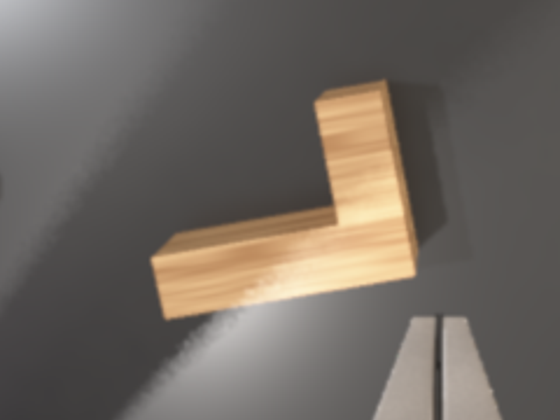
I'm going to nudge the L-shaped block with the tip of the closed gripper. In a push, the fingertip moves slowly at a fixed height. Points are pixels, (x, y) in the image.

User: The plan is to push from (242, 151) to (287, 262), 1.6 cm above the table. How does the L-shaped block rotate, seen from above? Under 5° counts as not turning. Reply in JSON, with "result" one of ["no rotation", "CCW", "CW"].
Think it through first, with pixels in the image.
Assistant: In the image, it goes mostly down.
The center of mass is at (314, 219).
The push's line passes left of the center of mass.
Pushing down, left of the center of mass, turns it counterclockwise.
Answer: {"result": "CCW"}
